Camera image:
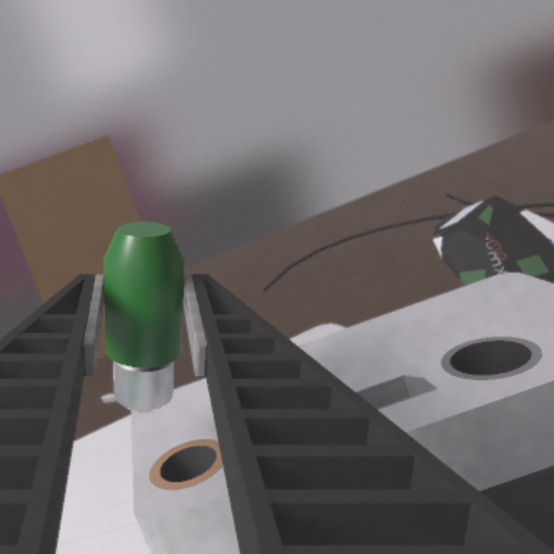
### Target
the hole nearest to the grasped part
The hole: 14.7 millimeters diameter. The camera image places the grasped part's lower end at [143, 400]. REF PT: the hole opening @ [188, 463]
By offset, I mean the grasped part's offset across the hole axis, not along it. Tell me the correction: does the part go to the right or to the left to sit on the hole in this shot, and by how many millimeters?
To the right, 4.7 millimeters
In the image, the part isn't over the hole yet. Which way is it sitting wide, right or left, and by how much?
Left, 4.7 mm
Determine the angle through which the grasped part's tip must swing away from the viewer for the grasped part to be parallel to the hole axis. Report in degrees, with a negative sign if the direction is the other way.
-11
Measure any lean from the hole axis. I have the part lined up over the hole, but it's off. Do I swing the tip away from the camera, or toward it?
Toward the camera.
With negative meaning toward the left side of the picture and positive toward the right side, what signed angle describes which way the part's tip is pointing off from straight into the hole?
-18°
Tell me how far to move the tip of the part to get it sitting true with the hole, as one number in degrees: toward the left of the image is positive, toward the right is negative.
-18°
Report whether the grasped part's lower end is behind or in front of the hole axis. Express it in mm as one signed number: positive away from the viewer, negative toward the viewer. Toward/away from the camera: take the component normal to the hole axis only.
1.0
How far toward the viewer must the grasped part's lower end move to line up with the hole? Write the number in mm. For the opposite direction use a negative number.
1.0
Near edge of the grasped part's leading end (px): [146, 412]
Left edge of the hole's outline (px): [160, 474]
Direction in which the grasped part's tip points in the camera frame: [0.00, 0.96, 0.29]
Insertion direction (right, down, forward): [0.34, 0.93, 0.14]
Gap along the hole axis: 18.7 mm
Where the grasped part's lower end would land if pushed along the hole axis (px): [169, 468]
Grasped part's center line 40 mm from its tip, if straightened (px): [85, 247]
